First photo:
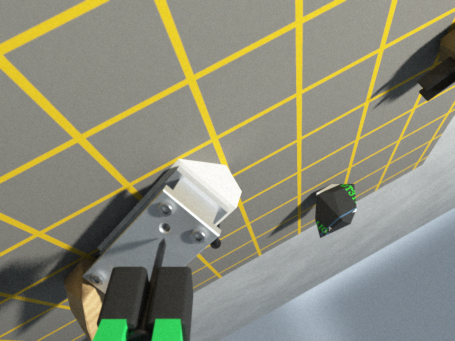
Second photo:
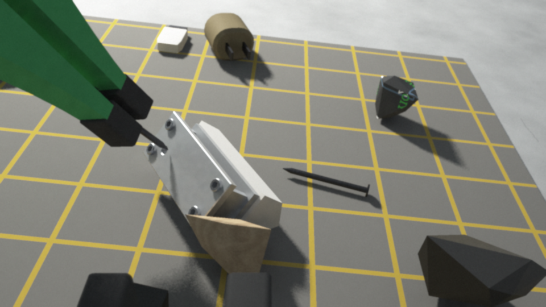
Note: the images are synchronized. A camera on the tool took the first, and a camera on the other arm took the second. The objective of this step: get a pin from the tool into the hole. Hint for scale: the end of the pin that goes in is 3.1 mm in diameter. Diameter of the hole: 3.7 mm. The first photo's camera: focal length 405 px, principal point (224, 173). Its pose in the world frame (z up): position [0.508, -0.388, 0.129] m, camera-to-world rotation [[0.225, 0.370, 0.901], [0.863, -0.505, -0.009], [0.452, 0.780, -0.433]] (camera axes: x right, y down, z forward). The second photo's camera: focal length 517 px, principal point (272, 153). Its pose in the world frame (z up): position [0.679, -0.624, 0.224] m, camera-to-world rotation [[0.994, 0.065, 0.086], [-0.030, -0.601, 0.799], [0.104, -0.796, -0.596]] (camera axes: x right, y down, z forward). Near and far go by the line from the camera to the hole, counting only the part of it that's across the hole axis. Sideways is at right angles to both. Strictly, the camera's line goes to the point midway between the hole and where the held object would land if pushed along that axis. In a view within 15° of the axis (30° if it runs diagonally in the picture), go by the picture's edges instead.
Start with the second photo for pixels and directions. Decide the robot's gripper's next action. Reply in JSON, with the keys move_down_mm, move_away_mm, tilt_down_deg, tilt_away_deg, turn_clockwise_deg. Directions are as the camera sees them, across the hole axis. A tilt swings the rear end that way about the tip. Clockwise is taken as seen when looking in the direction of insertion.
{"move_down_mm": 1.1, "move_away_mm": 3.8, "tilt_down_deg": 10, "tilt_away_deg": -4, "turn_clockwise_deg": 0}
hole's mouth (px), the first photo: (165, 228)
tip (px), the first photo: (164, 238)
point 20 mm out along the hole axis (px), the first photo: (145, 262)
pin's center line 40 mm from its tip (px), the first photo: (145, 320)
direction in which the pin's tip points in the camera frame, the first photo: [0.00, -0.45, 0.89]
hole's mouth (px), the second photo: (164, 150)
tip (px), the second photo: (167, 149)
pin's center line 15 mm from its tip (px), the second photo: (145, 133)
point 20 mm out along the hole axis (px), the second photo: (132, 136)
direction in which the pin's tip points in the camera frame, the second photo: [0.55, 0.50, 0.67]
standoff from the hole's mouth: 1.1 mm
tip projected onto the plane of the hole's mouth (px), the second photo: (169, 150)
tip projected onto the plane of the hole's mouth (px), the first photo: (164, 236)
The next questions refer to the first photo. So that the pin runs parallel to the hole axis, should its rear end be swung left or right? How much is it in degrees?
left, 10°
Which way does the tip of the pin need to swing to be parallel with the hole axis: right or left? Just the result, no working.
right
